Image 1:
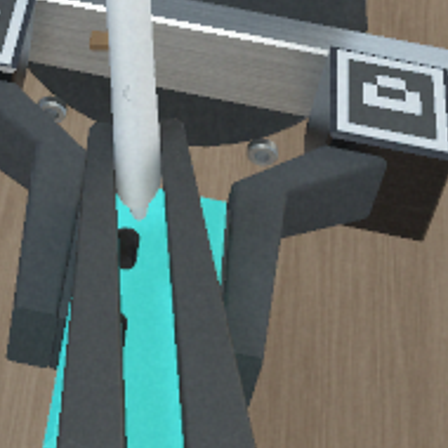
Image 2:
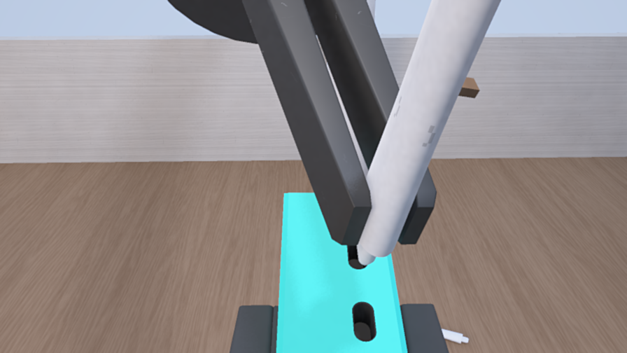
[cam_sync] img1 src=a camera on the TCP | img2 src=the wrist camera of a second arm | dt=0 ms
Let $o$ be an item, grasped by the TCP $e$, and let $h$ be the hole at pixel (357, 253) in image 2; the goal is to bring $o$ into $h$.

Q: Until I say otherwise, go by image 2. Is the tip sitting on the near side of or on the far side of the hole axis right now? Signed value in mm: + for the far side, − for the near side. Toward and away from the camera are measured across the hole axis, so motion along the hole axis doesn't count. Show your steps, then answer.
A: Image 2: tip at [363, 252], hole at [357, 253]
Image 1: tip at [140, 206], hole at [112, 333]
Let g be the gap along the axis, d the offset away from image 2's camera, and s the offset to the right in image 2
s ≈ 0.8 mm
In image 2 it looks 0.2 mm out along the axis: 0.64 g + 0.77 d - 0.01 s = 0.2
In image 1 it looks 13.5 mm out along the axis: 0.58 g - 0.81 d + 0.09 s = 13.5
Solving: g = 10.9 mm, d = -8.8 mm
So: -8.8
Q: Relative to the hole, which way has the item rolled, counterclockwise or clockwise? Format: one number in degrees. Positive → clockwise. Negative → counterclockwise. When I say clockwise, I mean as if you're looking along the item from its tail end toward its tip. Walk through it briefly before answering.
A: Across its tip, its midline runs from [357, 251] to [369, 252]
Matched to the hole, that would run from [357, 251] to [369, 253]
So it's rolled about 1° counterclockwise
So: -1
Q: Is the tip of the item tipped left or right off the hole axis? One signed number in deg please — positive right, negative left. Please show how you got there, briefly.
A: Tip at [363, 252]
20 mm back along its center line: [416, 119]
If it were straight, that would be at [377, 115]
The difference has a component of 39.1 px right
At about 10.63 px/mm, that's 39.1 / 10.63 = 3.7 mm
Its tail end leans asin(3.7 / 20) = 11° that way, so its tip points left
So: -11
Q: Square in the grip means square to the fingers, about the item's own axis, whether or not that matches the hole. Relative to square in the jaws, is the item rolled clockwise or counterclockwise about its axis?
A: clockwise
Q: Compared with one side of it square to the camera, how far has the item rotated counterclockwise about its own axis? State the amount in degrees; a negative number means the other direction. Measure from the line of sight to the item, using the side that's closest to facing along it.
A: 22
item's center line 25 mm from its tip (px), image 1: [130, 36]
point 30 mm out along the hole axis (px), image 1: [152, 148]
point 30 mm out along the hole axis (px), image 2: [373, 75]
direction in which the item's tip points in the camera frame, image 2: [-0.19, 0.73, 0.66]
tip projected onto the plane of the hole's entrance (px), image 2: [358, 303]
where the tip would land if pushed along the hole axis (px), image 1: [127, 267]
